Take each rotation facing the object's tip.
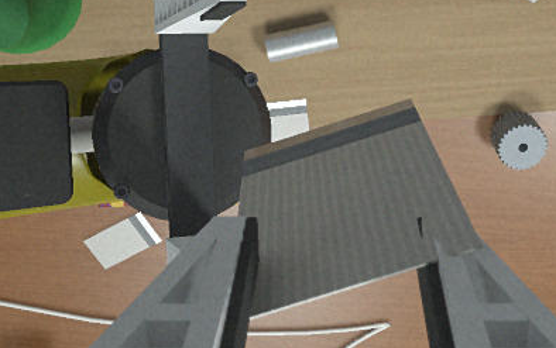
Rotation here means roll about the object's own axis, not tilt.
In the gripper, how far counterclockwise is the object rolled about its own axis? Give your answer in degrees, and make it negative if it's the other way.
-17
